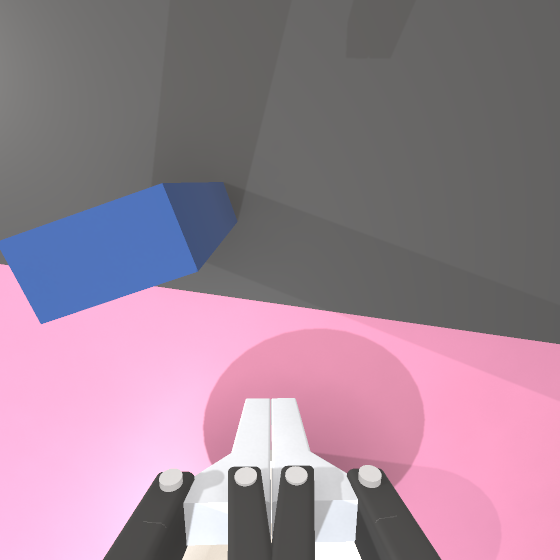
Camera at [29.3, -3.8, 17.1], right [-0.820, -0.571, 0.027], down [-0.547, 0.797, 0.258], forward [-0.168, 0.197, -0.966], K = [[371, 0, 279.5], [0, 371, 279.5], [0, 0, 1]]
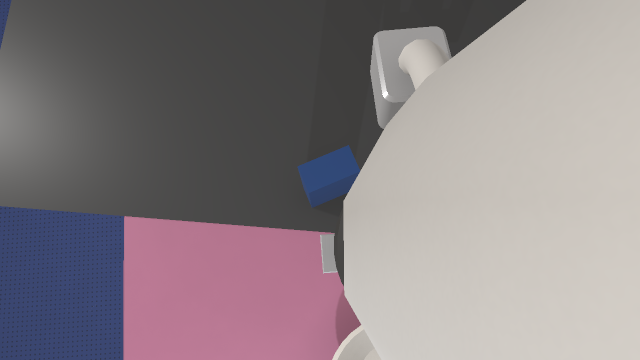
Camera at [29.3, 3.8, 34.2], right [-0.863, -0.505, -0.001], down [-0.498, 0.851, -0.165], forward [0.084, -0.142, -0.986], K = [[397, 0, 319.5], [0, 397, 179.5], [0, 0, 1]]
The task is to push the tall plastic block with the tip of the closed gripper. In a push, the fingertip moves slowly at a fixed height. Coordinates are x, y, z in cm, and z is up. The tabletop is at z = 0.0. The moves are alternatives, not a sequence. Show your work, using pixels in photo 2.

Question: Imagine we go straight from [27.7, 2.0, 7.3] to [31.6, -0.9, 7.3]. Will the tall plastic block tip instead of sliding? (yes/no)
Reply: Center of mass: [327, 181]
Path: [354, 235] to [325, 169]
The push is 7.3 cm up, and the edge of the base is 0.9 cm past the center of mass.
Tipping takes table friction over about 0.1, and most tables have more.
Answer: yes

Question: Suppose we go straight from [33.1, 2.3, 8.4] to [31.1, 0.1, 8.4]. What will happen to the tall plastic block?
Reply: Center of mass: [327, 181]
Path: [282, 196] to [325, 182]
The push is 8.4 cm up, and the edge of the base is 1.8 cm past the center of mass.
Tipping takes table friction over about 0.2, and most tables have more.
Answer: It starts to tip over.
